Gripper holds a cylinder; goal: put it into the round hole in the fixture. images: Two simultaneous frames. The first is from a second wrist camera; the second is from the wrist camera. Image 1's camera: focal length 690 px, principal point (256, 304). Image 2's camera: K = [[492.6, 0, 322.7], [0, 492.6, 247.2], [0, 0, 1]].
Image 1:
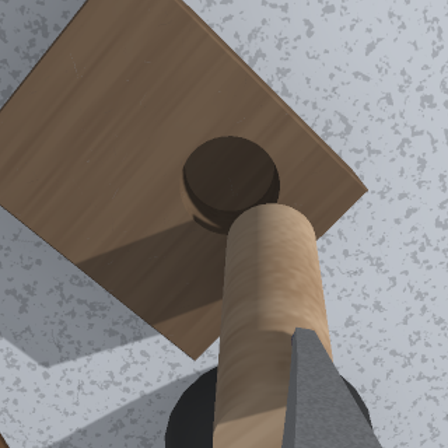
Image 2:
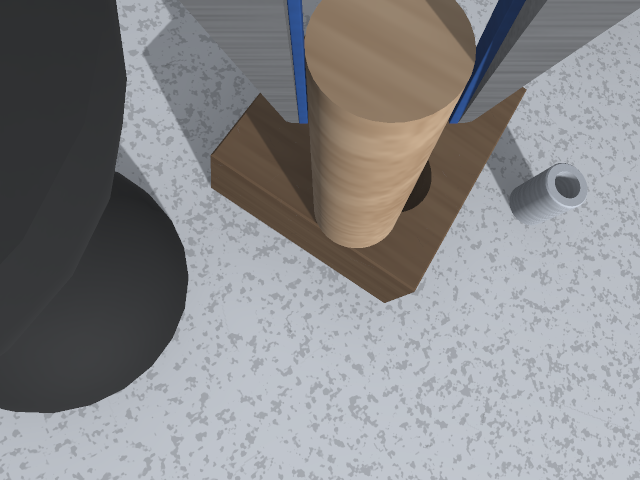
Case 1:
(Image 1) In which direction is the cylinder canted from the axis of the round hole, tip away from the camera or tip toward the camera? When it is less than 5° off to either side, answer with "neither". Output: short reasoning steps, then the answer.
Tip at (271, 243)
50 mm back along its center line: (274, 336)
If it were straight, that would be at (282, 303)
The difference has a component of 34.3 px away from the camera
At about 3.44 px/mm, that's 34.3 / 3.44 = 10.0 mm
Its back end leans asin(10.0 / 50) = 12° that way, so its tip points toward the camera
Answer: Toward

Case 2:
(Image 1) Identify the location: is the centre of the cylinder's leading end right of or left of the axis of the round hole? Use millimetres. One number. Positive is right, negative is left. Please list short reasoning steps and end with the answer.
Tip at (271, 243), round hole at (229, 186)
Gap along the axis ≈ 4.8 mm
Pushed straight in, it lands at (270, 239)
Its miss has a component of 34.6 px right
Scale that way ≈ 3.05 px/mm
Offset = 34.6 / 3.05 = 11.3 mm
Answer: 11.3

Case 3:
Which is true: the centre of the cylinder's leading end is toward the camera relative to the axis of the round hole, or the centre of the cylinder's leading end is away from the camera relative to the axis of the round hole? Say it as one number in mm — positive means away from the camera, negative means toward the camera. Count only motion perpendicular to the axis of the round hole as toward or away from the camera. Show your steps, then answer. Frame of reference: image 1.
Image 1: tip at (271, 243), round hole at (229, 186)
Image 2: tip at (356, 207), round hole at (390, 170)
Let g be the gap along the axis, d the offset away from image 1's camera, and s the offset to the right in image 1
s ≈ 11.4 mm
In image 1 it looks 18.4 mm out along the axis: 0.23 g + 0.97 d - 0.11 s = 18.4
In image 2 it looks -17.0 mm out along the axis: 0.5 g - 0.74 d - 0.46 s = -17.0
Solving: g = 4.8 mm, d = 19.1 mm
Answer: 19.1

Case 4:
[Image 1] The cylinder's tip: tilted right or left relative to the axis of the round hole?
Right
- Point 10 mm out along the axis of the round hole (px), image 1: (230, 194)
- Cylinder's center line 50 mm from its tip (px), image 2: (369, 144)
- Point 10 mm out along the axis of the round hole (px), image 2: (400, 159)
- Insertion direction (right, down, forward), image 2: [-0.21, 0.23, 0.95]
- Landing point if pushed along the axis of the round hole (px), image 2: (352, 211)
